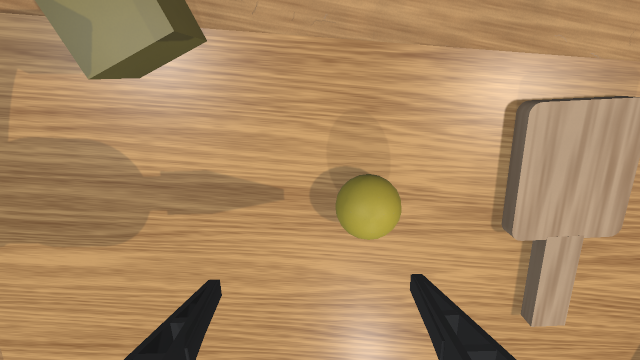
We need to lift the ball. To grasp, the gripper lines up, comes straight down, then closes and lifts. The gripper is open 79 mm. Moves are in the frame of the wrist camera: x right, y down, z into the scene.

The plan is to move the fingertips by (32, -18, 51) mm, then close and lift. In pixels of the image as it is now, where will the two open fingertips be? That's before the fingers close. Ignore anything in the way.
(302, 226) and (441, 222)

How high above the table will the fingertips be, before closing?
50 mm

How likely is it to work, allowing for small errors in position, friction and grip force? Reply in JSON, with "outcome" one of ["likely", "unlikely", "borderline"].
{"outcome": "unlikely"}

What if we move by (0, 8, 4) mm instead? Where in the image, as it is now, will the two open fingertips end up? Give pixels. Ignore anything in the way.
(224, 302) and (407, 297)

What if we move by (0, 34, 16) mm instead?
(231, 350) and (401, 345)
